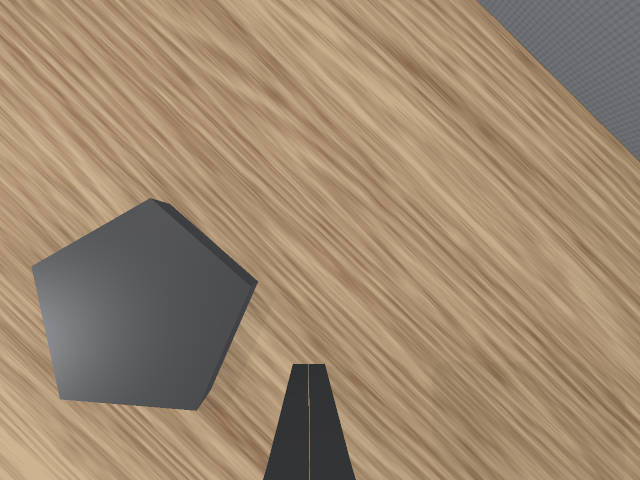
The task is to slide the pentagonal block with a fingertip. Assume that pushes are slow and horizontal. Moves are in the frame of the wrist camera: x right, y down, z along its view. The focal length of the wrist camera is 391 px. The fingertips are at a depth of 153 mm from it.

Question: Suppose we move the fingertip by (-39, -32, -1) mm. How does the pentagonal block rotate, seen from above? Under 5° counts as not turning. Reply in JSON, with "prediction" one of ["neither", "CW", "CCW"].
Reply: {"prediction": "CCW"}

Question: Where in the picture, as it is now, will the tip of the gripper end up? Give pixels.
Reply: (209, 290)

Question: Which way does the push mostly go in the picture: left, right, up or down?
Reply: left

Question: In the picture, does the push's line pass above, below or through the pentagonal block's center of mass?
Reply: Above it
